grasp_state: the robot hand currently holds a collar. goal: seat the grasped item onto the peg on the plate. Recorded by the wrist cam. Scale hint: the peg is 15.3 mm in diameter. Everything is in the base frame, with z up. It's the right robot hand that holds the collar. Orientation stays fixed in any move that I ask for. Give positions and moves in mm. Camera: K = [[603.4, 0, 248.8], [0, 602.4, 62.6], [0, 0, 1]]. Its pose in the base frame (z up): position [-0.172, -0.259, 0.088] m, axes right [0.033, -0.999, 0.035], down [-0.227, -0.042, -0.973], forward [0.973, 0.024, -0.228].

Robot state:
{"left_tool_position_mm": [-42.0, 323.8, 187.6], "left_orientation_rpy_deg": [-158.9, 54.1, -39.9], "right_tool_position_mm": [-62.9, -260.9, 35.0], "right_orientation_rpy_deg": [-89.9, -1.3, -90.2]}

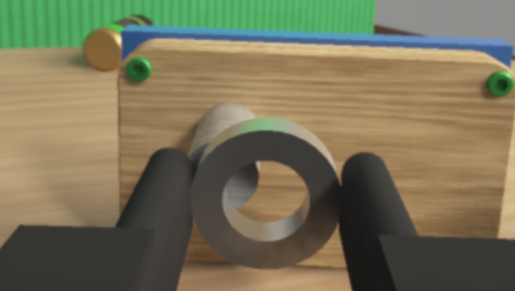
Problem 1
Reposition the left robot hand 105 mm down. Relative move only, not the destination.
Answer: [0.0, 0.0, -105.0]

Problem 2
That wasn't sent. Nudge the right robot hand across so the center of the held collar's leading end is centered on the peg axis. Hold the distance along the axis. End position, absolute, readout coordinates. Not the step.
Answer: [-63.0, -251.7, 36.3]
